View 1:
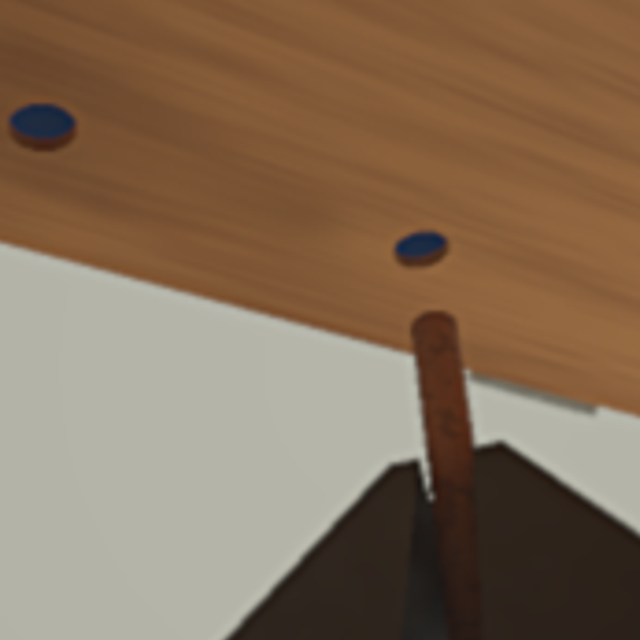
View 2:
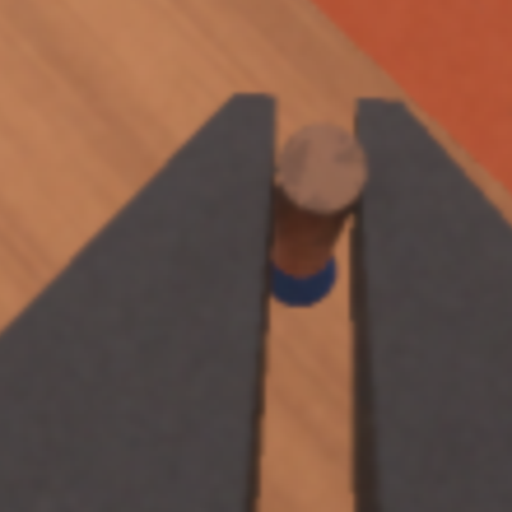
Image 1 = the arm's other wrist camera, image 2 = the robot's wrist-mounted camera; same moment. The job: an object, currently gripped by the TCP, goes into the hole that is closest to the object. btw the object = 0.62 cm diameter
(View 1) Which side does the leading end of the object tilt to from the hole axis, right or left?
right

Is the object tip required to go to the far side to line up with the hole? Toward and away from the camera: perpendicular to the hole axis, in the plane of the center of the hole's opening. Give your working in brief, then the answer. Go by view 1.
View 1: leading end at (434, 327), hole at (421, 250)
View 2: leading end at (300, 244), hole at (299, 269)
Let g be the gap along the axis, d the offset away from view 1's camera, and s the offset to the right in view 1
s ≈ -0.3 mm
In view 1 it looks 10.1 mm out along the axis: 0.78 g + 0.62 d = 10.1
In view 2 it looks 2.3 mm out along the axis: 0.25 g + 0.96 d + 0.08 s = 2.3
Solving: g = 13.9 mm, d = -1.2 mm
Answer: yes

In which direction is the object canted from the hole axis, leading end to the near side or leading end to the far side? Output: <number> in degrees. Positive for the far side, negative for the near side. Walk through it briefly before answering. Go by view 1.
If it were straight, the object would be seen about 55° from end-on
It's seen about 45° from end-on
Its back end leans 55 - 45 = 10° to the near side, so its leading end points to the far side
Answer: 10
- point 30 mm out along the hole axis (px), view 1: (458, 437)
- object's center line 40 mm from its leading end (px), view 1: (468, 583)
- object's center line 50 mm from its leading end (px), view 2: (321, 169)
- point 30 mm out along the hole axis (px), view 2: (298, 180)
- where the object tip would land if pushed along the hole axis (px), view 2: (301, 280)
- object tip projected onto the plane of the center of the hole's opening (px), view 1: (418, 245)

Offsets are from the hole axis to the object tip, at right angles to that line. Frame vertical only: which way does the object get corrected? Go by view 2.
Toward the top

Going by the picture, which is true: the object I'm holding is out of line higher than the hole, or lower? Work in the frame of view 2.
lower

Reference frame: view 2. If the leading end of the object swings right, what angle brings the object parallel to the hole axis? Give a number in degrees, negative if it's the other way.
2

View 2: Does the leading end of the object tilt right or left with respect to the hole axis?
left
